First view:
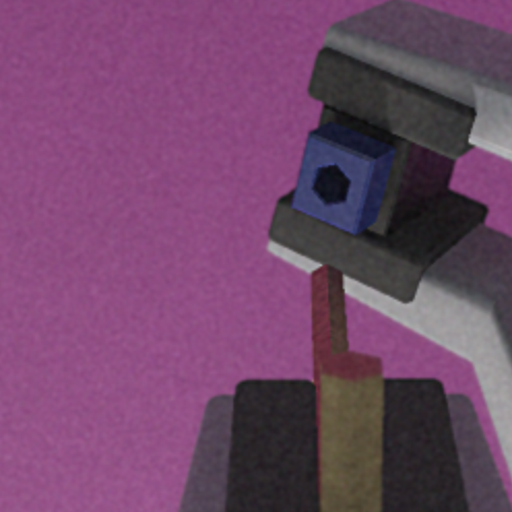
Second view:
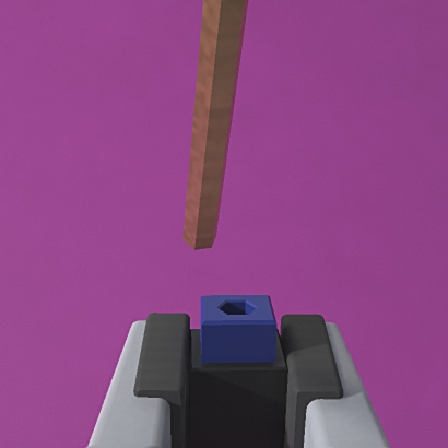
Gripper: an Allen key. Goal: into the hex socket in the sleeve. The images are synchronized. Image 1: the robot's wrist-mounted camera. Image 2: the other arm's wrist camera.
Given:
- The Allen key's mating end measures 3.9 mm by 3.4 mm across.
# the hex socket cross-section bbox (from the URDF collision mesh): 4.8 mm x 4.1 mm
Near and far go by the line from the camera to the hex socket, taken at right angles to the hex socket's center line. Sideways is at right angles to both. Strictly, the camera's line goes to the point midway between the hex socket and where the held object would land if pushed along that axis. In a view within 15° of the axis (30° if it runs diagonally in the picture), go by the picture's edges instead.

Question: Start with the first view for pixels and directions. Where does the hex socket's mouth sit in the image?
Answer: (330, 184)

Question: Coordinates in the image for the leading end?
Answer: (326, 279)

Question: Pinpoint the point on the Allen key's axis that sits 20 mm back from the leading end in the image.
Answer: (331, 365)

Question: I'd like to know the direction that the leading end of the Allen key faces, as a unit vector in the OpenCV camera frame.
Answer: [0.00, -0.44, 0.90]

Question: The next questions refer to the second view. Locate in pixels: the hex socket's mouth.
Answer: (237, 307)

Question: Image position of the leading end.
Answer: (199, 239)

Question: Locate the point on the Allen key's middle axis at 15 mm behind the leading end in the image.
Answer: (211, 135)

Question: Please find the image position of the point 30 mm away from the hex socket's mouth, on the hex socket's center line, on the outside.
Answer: (242, 62)

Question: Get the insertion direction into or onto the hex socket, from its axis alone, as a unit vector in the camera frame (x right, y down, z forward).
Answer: [-0.01, 0.92, 0.40]

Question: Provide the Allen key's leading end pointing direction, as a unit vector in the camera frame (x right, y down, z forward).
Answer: [-0.10, 0.62, 0.78]

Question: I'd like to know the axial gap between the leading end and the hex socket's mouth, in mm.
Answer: 11.6

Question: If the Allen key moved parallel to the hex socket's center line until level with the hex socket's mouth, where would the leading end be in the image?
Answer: (199, 331)

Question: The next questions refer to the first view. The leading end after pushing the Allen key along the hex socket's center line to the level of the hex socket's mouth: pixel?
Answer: (374, 247)

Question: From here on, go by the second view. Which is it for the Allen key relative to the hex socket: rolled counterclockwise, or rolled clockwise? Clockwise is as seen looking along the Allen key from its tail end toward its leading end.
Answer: counterclockwise

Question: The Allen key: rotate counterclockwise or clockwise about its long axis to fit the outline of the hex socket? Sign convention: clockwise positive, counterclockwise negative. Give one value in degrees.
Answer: 14

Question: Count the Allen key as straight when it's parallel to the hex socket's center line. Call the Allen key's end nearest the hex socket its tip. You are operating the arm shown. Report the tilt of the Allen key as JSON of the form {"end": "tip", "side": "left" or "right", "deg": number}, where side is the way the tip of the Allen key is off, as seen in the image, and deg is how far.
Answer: {"end": "tip", "side": "left", "deg": 5}

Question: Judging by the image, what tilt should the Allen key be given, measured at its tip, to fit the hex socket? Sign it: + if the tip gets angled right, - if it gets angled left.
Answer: 5°

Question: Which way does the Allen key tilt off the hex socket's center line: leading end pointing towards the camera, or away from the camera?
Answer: away

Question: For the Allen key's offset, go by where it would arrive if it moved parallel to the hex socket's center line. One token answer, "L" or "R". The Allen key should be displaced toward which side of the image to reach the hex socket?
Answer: R

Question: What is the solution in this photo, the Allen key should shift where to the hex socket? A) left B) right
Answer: B

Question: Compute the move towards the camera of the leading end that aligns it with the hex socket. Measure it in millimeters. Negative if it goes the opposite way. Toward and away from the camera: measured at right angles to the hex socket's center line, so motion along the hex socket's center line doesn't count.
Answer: -7.2

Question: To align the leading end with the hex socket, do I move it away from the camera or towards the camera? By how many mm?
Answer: 7.2 mm away

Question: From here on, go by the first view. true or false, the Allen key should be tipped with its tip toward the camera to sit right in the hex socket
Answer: true
